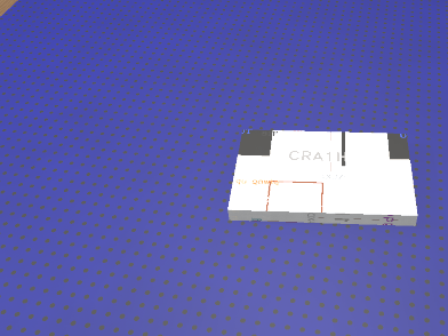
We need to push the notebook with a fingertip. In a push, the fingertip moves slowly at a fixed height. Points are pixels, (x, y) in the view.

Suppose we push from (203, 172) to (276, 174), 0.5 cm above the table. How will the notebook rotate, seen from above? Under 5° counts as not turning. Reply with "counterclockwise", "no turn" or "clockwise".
no turn
